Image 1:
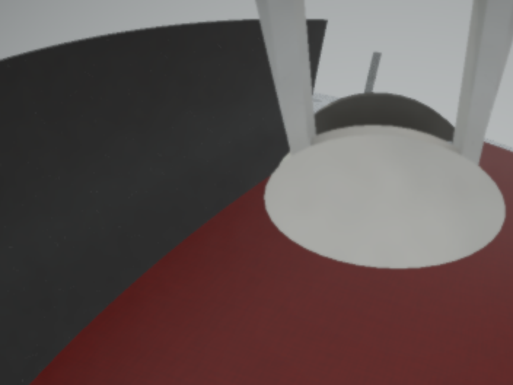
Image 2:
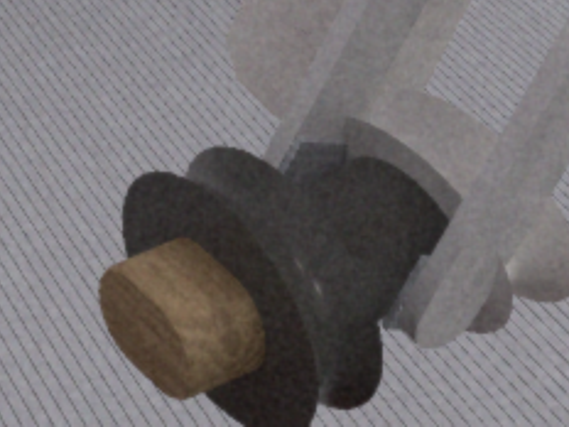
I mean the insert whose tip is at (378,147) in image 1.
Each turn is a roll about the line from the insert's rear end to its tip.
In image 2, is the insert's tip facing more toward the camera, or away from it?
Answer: Toward

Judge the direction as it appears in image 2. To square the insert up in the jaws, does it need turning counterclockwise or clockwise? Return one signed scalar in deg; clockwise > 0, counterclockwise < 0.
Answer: 6

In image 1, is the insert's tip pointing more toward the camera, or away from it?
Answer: Away
